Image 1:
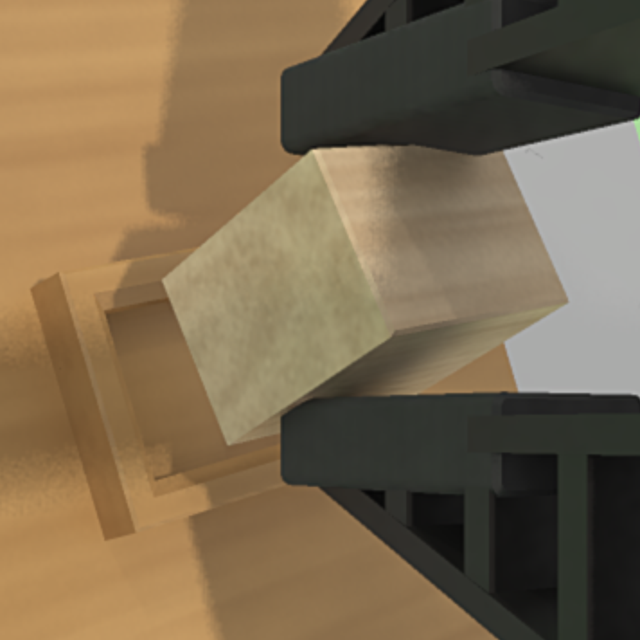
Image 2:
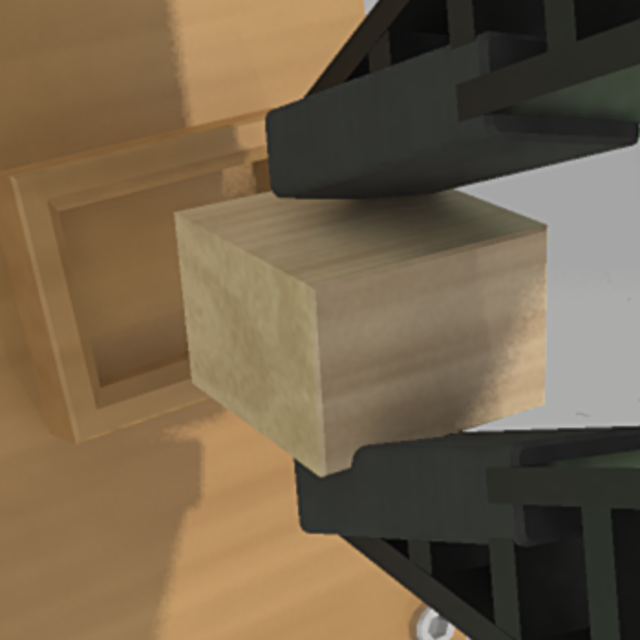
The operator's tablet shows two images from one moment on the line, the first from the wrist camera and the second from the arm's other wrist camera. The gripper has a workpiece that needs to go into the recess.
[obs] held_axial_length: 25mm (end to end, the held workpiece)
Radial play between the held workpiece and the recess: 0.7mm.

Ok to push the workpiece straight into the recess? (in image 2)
Not yet. Tilt the workpiece's back end 11.4 degrees toward the top of the picture, pivoting on its leading end. Shift the workpiece 1.2 mm toward the bottom of the picture and 2.9 mm to the near side. Then push it straight in.
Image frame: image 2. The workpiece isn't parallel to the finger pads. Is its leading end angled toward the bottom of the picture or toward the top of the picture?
Up
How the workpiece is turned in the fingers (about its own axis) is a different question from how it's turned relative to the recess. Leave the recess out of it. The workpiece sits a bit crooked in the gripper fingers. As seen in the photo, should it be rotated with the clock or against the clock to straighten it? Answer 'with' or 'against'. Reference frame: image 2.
with
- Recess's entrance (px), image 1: [234, 368]
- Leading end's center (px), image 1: [286, 346]
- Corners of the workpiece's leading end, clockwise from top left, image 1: [159, 281], [339, 257], [400, 404], [225, 447]
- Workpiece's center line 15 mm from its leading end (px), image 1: [378, 279]
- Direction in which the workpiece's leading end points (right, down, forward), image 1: [-0.61, 0.36, 0.71]
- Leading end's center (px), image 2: [291, 271]
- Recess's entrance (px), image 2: [195, 271]
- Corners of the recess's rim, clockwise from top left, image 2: [65, 212], [278, 157], [309, 323], [107, 389]
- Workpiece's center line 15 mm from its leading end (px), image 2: [373, 316]
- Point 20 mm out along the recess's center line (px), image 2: [298, 286]
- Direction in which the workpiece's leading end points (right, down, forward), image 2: [-0.53, -0.37, 0.76]
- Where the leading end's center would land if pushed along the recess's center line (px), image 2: [220, 262]
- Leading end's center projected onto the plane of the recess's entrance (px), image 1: [211, 375]
